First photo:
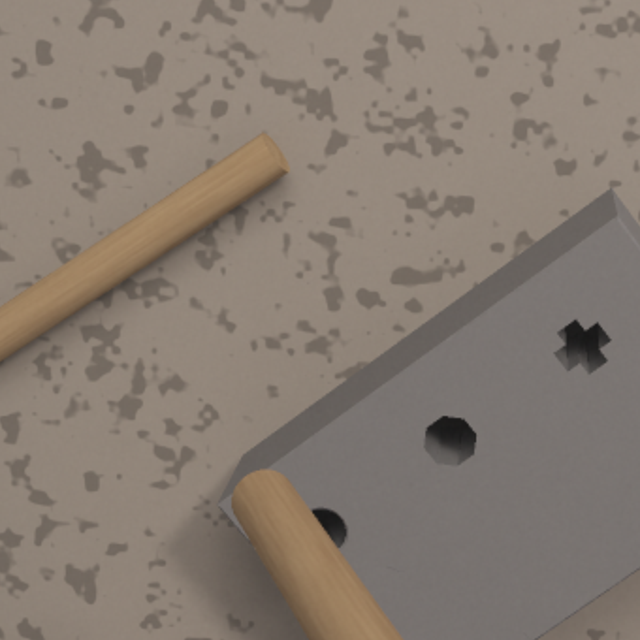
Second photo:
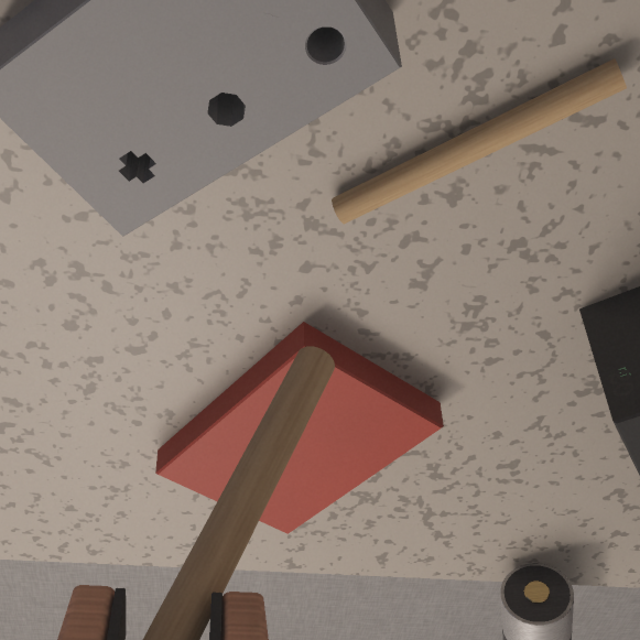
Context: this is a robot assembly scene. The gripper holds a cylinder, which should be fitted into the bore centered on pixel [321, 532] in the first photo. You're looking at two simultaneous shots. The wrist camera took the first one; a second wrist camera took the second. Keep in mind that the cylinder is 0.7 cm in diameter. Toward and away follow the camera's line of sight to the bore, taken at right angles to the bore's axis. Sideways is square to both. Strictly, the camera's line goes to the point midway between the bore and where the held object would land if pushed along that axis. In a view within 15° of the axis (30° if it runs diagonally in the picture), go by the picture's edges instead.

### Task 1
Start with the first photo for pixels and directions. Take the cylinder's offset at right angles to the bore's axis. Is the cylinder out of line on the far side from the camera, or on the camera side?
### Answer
On the camera side, 26.2 mm.
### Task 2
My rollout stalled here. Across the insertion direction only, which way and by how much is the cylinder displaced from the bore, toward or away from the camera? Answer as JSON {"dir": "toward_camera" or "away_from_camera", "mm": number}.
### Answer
{"dir": "toward_camera", "mm": 26.2}
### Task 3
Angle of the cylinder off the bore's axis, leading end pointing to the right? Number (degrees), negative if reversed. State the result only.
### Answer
-20.1
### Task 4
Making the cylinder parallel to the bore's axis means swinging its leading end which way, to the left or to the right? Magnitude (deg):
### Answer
right, 20.1°
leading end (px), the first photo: (263, 499)
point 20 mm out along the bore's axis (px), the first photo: (302, 587)
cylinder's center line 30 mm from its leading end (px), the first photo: (333, 606)
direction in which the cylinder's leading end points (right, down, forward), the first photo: [-0.40, -0.26, 0.88]
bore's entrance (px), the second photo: (325, 45)
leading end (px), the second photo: (315, 361)
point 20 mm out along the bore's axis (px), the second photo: (329, 102)
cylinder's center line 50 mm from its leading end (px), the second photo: (195, 593)
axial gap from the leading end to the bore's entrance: 58.0 mm
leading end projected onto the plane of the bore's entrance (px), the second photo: (308, 165)
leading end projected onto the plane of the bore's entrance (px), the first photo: (328, 355)
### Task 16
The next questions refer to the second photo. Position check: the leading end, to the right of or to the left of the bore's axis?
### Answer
left
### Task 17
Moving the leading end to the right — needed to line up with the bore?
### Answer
yes
